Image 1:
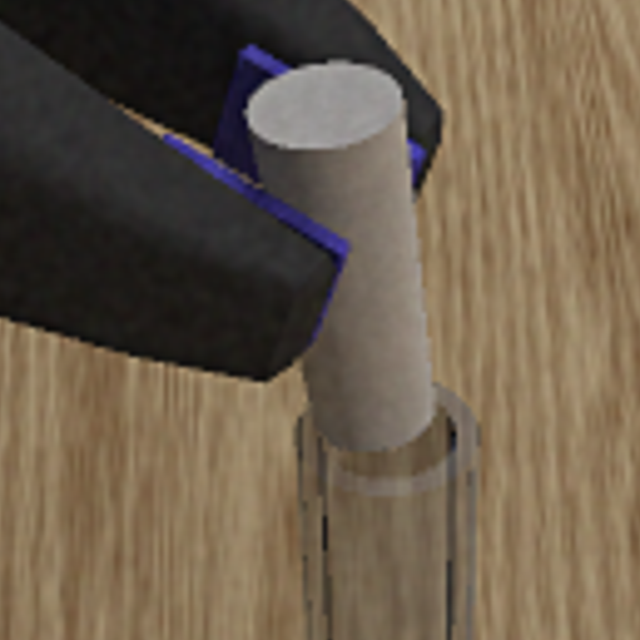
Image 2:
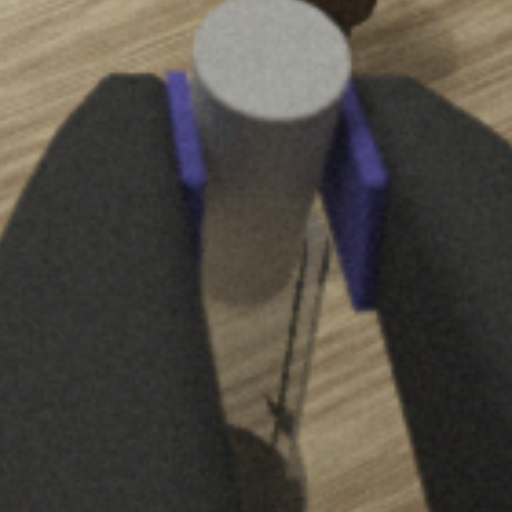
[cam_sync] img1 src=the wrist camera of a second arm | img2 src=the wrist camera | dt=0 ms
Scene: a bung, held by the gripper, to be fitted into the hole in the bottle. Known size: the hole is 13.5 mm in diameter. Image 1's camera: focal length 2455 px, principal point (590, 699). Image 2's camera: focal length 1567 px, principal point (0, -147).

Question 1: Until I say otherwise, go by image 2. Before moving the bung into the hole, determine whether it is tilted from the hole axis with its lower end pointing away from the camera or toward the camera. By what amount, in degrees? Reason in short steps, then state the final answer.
If it were straight, the bung would be seen about 37° from end-on
It's seen about 30° from end-on
Its back end leans 37 - 30 = 7° toward the camera, so its lower end points away from the camera
So: Away, 7 degrees
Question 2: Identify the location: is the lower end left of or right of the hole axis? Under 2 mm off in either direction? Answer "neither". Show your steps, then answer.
Lower end at (237, 253), hole at (244, 244)
Gap along the axis ≈ 1.1 mm
Pushed straight in, it lands at (236, 259)
Its miss has a component of 6.1 px left
Scale that way ≈ 9.55 px/mm
Offset = 6.1 / 9.55 = 0.6 mm
So: neither
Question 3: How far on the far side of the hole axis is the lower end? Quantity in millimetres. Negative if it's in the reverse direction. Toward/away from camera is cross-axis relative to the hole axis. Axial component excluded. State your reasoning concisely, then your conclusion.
Image 2: lower end at (237, 253), hole at (244, 244)
Image 1: lower end at (373, 412), hole at (387, 433)
Let g be the gap along the axis, d the offset away from image 2's camera, and s the offset to the right in image 2
s ≈ -0.6 mm
In image 2 it looks -1.1 mm out along the axis: 0.61 g + 0.79 d = -1.1
In image 1 it looks 2.1 mm out along the axis: 0.74 g - 0.41 d - 0.53 s = 2.1
Solving: g = 1.1 mm, d = -2.3 mm
So: -2.3
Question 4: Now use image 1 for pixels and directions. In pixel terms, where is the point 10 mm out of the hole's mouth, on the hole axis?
(386, 355)
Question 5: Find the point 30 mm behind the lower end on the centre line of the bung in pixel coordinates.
(332, 152)
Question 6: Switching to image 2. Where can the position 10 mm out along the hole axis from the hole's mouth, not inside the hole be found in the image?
(251, 184)
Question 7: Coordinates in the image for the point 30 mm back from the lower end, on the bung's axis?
(265, 86)
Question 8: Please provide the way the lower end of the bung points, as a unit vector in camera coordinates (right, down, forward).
[0.02, 0.69, 0.72]
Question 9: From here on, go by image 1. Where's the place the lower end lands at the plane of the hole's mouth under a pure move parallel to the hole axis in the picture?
(373, 420)
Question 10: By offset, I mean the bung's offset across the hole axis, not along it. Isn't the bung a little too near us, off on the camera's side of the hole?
No
